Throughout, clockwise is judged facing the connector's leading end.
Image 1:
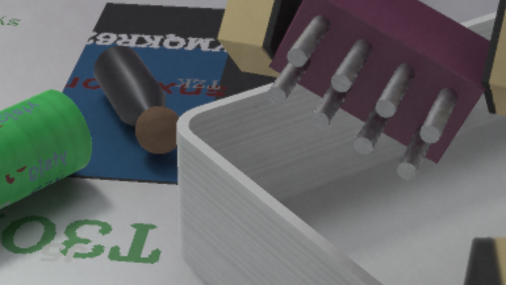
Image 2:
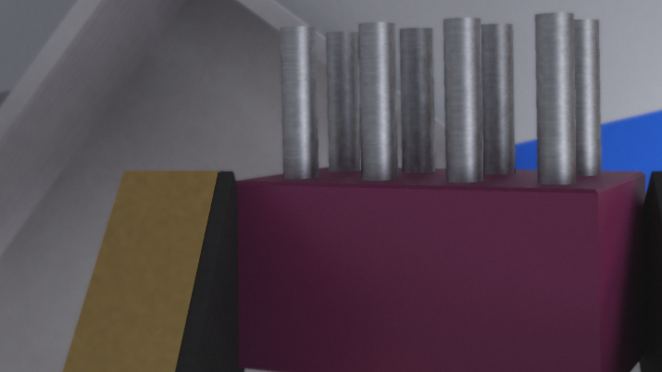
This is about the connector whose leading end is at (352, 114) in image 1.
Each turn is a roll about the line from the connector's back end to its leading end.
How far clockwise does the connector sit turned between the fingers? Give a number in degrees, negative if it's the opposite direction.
24
